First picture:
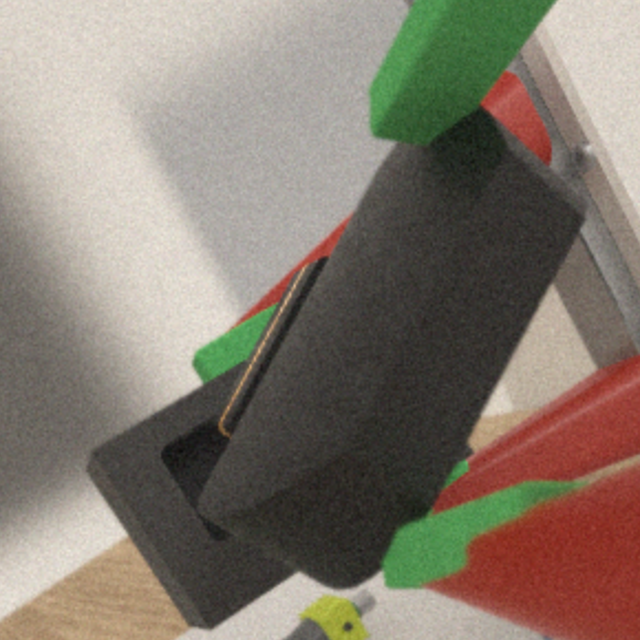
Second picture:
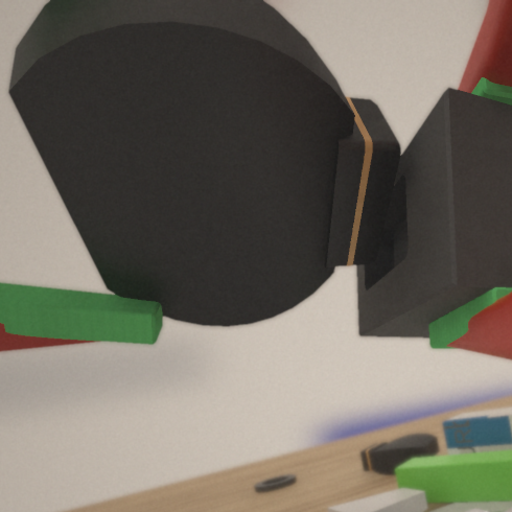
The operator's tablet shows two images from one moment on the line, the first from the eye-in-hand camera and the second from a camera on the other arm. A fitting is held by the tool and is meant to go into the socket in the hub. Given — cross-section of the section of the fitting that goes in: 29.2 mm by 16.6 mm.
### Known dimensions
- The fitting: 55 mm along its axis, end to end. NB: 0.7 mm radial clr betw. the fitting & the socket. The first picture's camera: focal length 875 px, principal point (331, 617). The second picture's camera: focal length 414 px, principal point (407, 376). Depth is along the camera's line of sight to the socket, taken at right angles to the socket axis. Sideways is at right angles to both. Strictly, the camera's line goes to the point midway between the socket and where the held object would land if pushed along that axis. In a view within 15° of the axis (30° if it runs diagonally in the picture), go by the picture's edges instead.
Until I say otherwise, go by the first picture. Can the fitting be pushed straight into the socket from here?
No. Tilt the fitting's rear end 4° to the left and 8° toward the top of the picture, pivoting on its tip. Roll it 29° clockwise, as seen from its rear end. Shift the fitting 0.004 m to the left and 0.011 m toward the bottom of the picture. Then slide it straight in.
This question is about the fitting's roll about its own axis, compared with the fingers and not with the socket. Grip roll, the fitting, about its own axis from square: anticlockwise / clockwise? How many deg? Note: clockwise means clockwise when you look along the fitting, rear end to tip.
Clockwise, 28°
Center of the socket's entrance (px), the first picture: (264, 450)
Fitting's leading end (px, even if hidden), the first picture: (293, 378)
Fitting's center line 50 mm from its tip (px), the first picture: (447, 337)
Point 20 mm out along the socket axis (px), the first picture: (297, 428)
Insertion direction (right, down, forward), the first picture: [-0.31, -0.02, 0.95]
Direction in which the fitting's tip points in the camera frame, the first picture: [-0.37, -0.16, 0.91]
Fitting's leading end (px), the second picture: (375, 189)
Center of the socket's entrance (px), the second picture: (382, 239)
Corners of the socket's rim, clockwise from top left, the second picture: (405, 171), (408, 255), (365, 292), (363, 228)
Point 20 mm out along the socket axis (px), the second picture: (297, 229)
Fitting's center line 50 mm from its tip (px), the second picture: (101, 189)
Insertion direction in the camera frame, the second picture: [0.92, -0.01, 0.39]
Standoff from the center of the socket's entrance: 0.005 m
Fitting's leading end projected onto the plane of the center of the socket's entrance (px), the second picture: (395, 192)
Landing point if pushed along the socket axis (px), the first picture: (286, 384)
